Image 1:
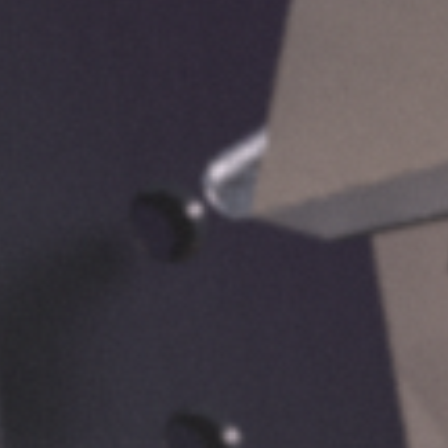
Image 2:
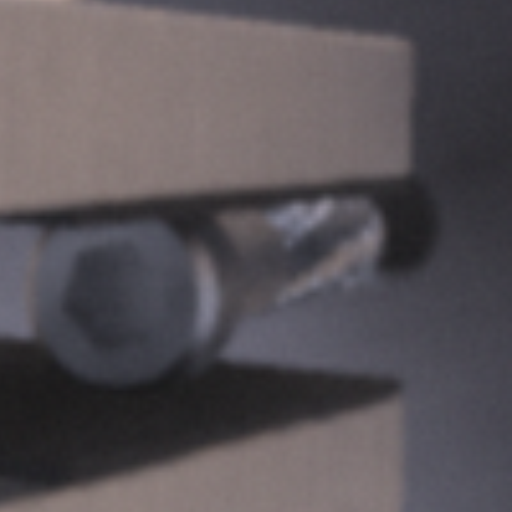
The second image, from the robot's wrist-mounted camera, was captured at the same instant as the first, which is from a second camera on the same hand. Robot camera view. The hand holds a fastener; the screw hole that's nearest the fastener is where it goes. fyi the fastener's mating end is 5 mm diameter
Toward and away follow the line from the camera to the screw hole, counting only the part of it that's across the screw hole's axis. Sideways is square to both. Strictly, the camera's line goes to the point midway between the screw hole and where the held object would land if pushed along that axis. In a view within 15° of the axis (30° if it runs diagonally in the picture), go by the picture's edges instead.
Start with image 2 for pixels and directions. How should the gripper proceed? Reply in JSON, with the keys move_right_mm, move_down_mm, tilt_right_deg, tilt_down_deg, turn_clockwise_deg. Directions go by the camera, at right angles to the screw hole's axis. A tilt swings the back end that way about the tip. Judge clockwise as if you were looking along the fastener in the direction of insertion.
{"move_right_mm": 0.1, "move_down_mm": 0.1, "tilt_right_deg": 0, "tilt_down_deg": 0, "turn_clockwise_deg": 0}
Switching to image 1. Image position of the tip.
(233, 186)
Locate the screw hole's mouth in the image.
(167, 222)
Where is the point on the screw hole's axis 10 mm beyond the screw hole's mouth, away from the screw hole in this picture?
(245, 179)
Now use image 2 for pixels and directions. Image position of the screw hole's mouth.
(381, 225)
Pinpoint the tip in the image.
(337, 235)
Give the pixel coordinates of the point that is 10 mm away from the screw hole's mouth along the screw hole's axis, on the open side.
(333, 238)
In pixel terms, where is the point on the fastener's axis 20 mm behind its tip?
(216, 268)
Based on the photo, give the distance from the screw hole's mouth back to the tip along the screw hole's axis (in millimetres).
9
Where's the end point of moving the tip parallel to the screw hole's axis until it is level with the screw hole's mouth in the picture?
(378, 224)
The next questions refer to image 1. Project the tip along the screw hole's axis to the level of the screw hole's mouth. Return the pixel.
(166, 224)
